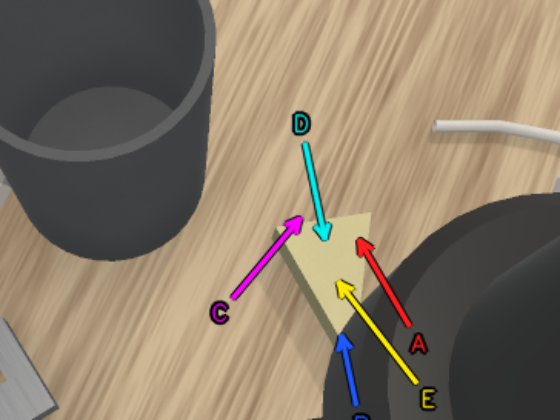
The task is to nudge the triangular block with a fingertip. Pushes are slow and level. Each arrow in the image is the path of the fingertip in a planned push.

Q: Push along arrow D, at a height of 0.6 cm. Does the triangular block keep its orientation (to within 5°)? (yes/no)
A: yes

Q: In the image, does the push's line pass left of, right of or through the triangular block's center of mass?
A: Through it

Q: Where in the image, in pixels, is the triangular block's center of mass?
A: (329, 270)

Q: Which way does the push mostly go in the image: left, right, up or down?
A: down

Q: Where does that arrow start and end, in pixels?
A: From (305, 144) to (324, 238)
